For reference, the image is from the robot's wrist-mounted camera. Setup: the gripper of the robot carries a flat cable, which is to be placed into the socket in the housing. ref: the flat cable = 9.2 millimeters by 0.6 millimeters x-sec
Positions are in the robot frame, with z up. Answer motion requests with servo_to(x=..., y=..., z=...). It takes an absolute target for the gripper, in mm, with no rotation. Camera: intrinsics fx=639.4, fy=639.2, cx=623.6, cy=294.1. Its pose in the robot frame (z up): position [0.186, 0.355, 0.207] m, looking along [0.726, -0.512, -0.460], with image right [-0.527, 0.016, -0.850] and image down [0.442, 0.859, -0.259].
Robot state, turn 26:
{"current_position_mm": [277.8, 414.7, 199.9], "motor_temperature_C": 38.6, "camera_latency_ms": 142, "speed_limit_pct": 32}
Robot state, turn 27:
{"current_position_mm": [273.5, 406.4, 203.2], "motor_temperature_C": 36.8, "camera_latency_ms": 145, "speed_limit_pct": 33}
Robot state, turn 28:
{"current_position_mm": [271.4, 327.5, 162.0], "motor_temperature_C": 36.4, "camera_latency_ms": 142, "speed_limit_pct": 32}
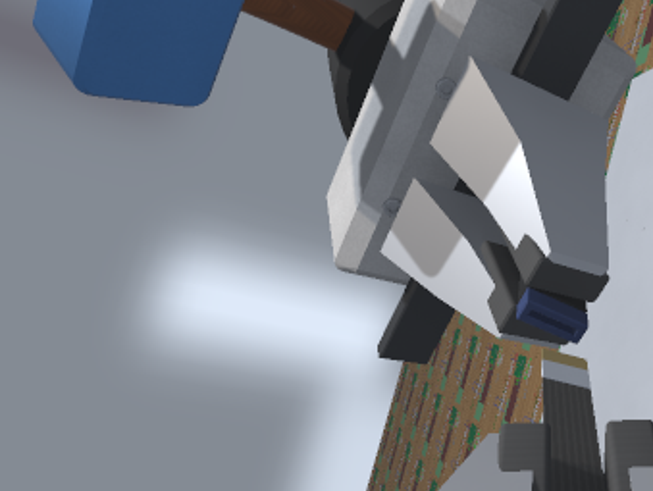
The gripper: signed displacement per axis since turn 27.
[-2.1, -78.9, -41.2]
